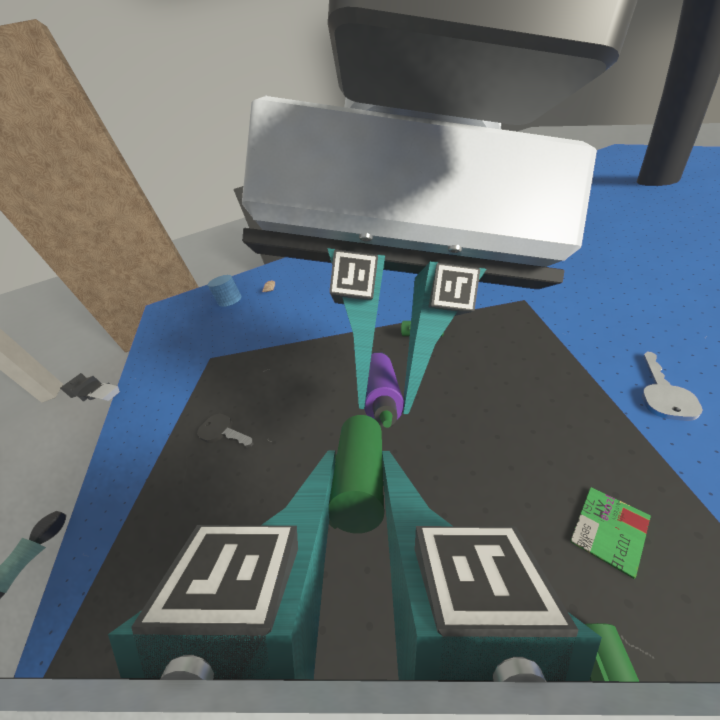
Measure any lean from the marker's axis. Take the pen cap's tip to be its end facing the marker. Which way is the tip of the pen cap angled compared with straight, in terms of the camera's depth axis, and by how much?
Toward the camera, 6°
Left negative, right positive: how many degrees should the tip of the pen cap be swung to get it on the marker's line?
-3°
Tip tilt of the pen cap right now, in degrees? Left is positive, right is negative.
-3°
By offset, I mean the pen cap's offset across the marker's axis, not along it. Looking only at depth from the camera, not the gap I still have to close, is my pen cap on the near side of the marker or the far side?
It's on the near side.
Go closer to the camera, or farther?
Farther.
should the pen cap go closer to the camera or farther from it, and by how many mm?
farther from the camera, 2 mm
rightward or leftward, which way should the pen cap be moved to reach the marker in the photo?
rightward
